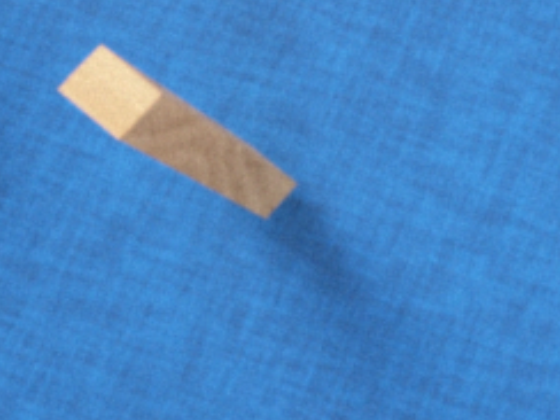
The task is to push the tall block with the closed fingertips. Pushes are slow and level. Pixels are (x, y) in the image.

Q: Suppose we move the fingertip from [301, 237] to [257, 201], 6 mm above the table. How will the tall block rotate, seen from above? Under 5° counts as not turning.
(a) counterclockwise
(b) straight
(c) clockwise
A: c
